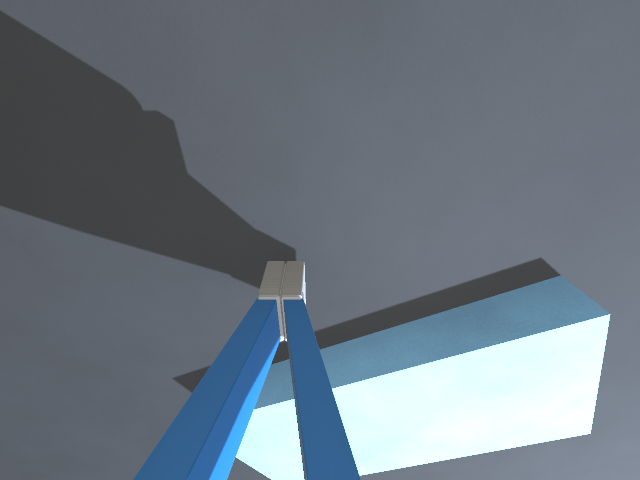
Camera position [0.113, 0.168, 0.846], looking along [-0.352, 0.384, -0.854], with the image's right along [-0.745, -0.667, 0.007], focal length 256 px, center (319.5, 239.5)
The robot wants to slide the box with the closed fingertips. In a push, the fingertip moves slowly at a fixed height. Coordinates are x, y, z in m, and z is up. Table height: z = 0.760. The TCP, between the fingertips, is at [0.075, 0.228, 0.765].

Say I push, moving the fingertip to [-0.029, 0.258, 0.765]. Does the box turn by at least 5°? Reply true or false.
false
